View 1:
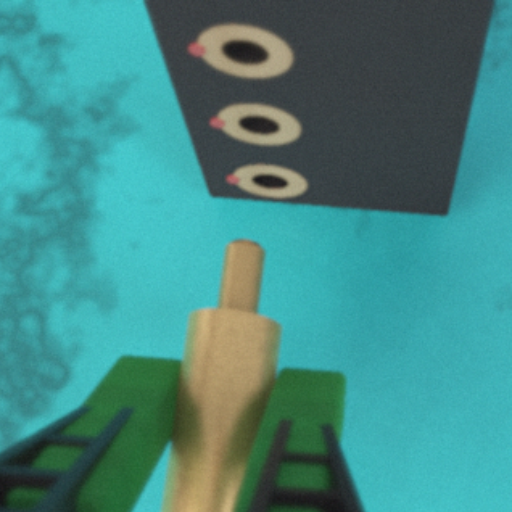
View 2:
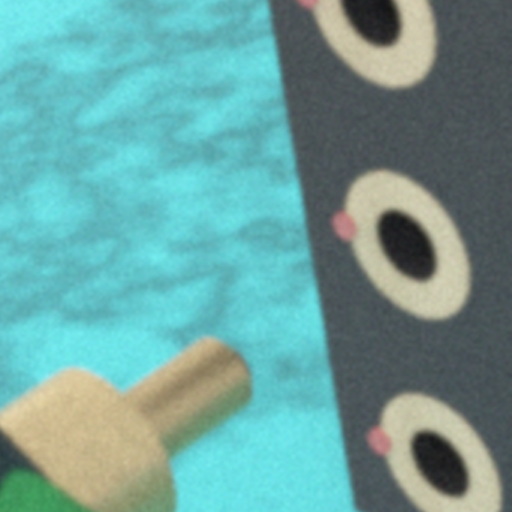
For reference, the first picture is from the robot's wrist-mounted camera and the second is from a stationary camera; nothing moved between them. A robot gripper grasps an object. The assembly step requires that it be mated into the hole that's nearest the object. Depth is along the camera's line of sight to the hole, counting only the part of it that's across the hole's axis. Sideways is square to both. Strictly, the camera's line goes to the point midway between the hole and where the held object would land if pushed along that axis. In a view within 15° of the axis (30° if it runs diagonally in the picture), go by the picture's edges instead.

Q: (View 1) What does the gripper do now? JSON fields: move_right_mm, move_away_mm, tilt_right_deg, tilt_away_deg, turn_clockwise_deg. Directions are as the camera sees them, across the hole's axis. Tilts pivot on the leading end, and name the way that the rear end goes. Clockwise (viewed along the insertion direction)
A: {"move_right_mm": 0.0, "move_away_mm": -0.1, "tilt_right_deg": 1, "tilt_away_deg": -2, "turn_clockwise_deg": 0}
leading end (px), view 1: [246, 244]
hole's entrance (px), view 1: [259, 125]
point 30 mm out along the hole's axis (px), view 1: [236, 331]
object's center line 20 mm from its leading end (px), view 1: [227, 388]
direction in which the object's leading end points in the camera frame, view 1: [0.09, -0.97, 0.20]
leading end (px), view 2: [232, 367]
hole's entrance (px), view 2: [407, 245]
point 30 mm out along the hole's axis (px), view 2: [96, 458]
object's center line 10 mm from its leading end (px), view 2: [122, 443]
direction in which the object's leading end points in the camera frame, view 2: [0.69, -0.44, 0.58]
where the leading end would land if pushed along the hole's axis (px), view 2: [407, 247]
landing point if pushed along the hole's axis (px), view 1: [259, 125]

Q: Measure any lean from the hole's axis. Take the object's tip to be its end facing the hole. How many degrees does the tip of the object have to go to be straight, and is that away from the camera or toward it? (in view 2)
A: 2°, away from the camera
